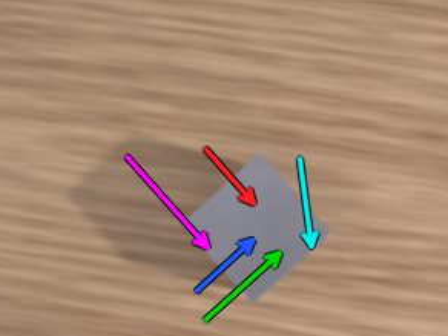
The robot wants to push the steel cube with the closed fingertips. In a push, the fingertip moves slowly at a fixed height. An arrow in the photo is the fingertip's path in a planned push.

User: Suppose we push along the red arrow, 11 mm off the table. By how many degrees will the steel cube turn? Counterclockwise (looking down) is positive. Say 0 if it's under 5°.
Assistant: -21
